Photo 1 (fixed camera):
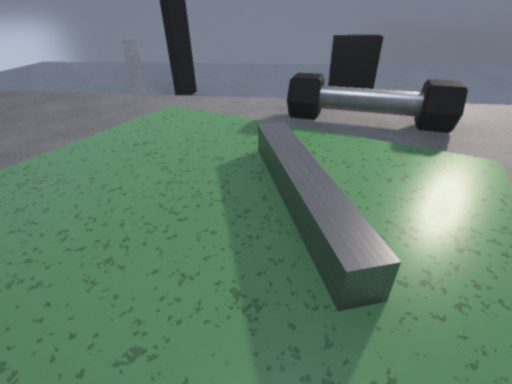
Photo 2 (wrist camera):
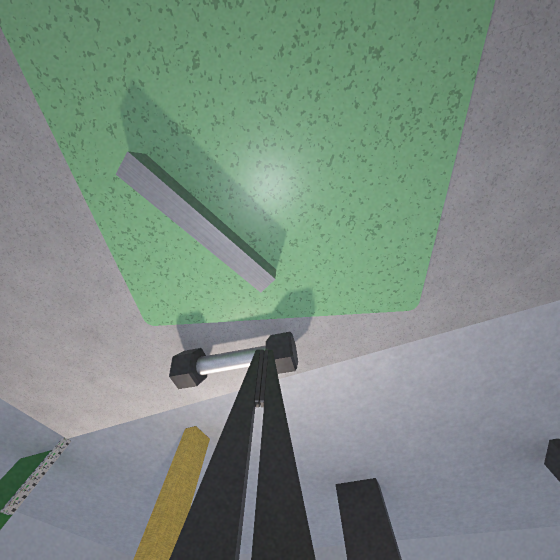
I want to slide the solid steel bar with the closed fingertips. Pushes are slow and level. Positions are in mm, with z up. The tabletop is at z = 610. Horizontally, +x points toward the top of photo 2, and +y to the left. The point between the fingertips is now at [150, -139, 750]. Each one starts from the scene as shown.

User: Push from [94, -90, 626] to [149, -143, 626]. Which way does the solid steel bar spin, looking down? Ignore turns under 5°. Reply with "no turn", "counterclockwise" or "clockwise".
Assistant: counterclockwise

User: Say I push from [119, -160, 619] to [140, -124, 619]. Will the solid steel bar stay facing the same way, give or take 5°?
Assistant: Yes

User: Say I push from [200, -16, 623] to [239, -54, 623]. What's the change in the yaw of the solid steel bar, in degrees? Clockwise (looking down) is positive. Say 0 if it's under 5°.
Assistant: 27

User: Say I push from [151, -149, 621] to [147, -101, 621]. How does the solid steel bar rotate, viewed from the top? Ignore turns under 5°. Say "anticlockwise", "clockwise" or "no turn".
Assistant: clockwise

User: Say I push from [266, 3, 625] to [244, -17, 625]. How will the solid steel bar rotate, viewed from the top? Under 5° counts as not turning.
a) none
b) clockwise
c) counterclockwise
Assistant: a

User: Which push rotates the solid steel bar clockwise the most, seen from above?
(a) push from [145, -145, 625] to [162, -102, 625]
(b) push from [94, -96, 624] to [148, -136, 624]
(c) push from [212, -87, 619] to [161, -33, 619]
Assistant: (a)
